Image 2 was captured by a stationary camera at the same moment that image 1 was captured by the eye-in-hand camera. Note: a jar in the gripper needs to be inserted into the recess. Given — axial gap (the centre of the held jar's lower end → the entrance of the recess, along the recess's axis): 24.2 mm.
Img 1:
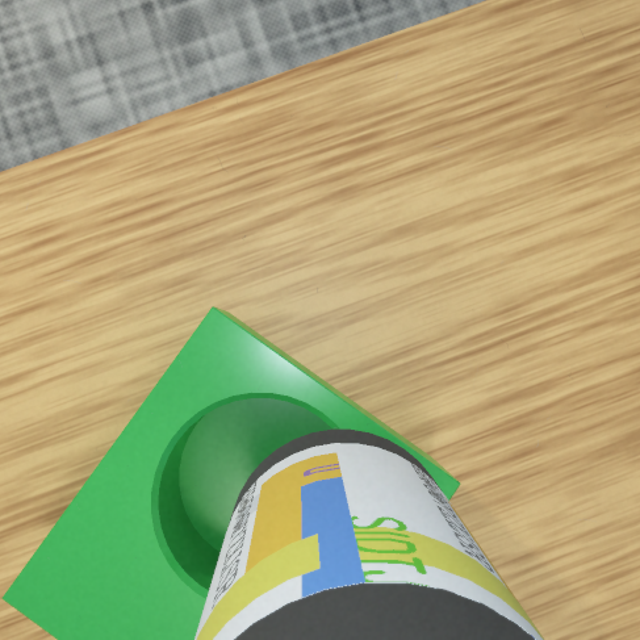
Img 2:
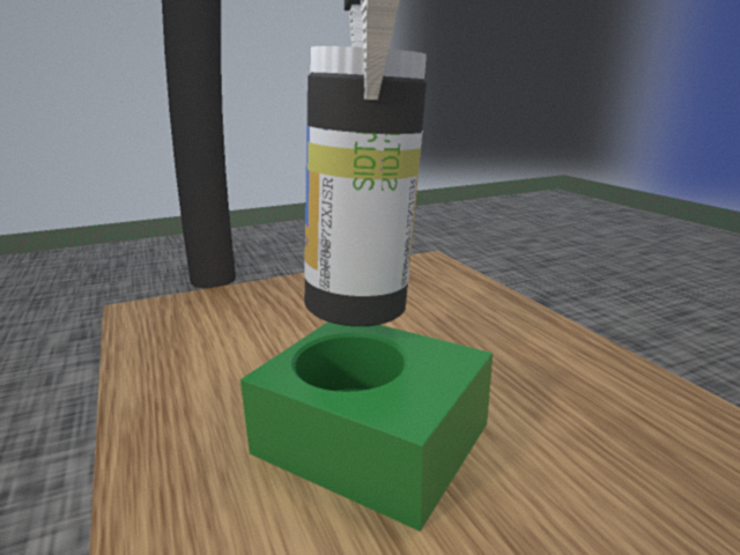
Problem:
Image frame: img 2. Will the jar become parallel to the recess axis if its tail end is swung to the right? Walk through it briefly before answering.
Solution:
Leading end at [355, 305]
50 mm back along its center line: [359, 229]
If it were straight, that would be at [353, 229]
The difference has a component of 6.2 px to the right
At about 1.67 px/mm, that's 6.2 / 1.67 = 3.7 mm
Its tail end leans asin(3.7 / 50) = 4° that way, so its leading end points to the left
Answer: no

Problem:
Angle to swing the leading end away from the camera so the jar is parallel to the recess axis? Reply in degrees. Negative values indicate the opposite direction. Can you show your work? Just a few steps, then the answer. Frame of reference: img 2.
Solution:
If it were straight, the jar would be seen about 66° from end-on
It's seen about 66° from end-on
Its tail end leans 66 - 66 = 0°
Answer: 0

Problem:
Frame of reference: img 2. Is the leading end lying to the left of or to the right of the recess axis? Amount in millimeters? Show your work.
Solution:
Leading end at [355, 305], recess at [349, 359]
Gap along the axis ≈ 24.2 mm
Pushed straight in, it lands at [356, 339]
Its miss has a component of 6.8 px to the right
Scale that way ≈ 1.59 px/mm
Offset = 6.8 / 1.59 = 4.3 mm
Answer: right, 4.3 mm

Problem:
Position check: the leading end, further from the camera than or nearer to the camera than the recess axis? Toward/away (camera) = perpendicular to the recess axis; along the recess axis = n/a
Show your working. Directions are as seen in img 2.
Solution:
Img 2: leading end at [355, 305], recess at [349, 359]
Img 1: leading end at [340, 538], recess at [259, 501]
Let g be the gap along the axis, d the offset away from img 2's camera, and s the offset to the right in img 2
s ≈ 4.3 mm
In img 2 it looks 33.4 mm out along the axis: 0.87 g + 0.5 d = 33.4
In img 1 it looks 25.3 mm across the axis (right is positive): 0.98 d + 0.2 s = 25.3
Solving: g = 24.1 mm, d = 24.9 mm
Answer: further

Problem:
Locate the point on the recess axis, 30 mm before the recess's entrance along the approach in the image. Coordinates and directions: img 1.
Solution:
[253, 525]

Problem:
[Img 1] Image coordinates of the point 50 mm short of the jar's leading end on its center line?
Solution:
[352, 617]

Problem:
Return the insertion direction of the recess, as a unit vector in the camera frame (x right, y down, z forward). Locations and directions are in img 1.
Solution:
[-0.02, 0.07, 1.00]

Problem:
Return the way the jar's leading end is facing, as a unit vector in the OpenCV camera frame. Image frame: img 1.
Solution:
[-0.02, 0.00, 1.00]

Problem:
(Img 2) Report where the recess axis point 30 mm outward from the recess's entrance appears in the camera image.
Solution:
[348, 314]

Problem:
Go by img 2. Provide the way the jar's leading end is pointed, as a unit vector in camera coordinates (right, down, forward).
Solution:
[-0.06, 0.93, 0.36]

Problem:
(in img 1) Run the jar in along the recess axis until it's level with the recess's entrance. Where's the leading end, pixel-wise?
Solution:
[335, 517]

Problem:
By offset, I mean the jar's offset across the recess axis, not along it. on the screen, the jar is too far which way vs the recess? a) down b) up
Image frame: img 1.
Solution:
a

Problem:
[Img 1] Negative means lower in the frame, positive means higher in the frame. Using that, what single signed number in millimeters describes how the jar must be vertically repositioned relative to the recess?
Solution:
+5.1 mm
